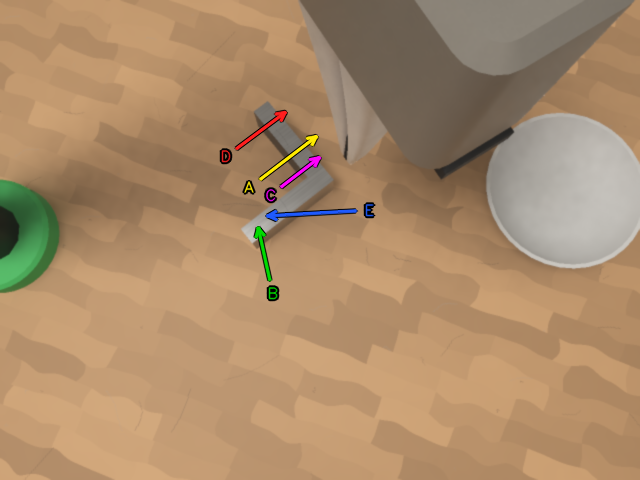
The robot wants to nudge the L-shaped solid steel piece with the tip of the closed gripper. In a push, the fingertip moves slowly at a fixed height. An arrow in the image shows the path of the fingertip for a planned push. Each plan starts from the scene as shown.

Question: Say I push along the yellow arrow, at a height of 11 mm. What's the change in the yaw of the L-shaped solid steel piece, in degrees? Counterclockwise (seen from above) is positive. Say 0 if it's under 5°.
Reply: -16

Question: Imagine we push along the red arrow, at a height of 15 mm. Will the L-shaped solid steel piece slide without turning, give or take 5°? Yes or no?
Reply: No
